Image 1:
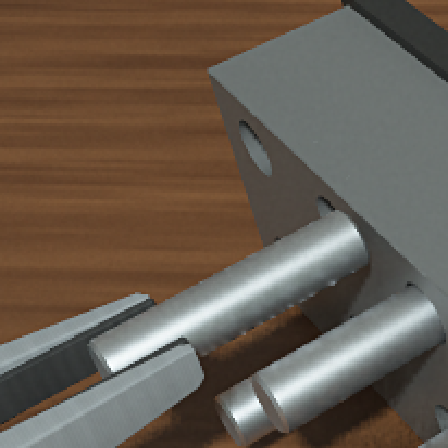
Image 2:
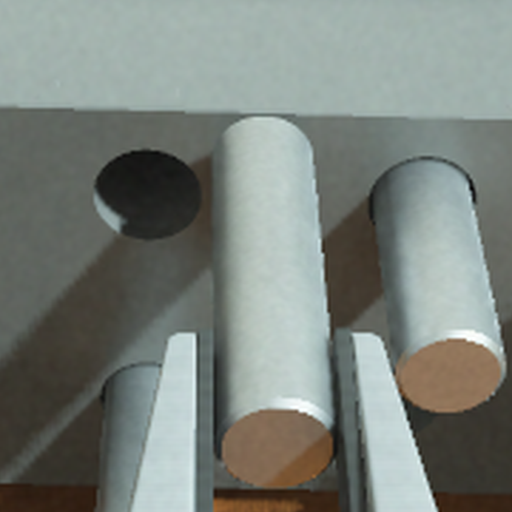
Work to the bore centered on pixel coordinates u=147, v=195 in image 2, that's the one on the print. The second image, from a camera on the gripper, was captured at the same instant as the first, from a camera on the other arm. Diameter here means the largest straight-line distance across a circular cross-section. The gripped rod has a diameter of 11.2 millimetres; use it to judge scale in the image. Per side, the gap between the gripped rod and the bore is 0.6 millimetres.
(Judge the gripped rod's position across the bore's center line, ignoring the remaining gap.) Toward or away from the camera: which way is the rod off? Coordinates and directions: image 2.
Toward the camera
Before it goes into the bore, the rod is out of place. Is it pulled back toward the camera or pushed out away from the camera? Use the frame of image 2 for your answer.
Pulled back
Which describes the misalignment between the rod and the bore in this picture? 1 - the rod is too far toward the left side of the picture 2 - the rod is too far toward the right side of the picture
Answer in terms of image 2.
2
